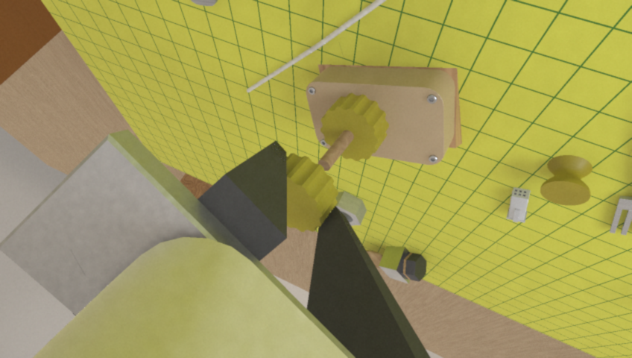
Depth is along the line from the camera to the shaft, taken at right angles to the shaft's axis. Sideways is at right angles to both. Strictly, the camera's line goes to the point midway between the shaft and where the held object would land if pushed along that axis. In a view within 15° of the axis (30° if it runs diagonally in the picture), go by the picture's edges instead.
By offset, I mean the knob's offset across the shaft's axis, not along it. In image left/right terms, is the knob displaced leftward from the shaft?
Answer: Yes
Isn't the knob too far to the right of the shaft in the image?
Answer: No
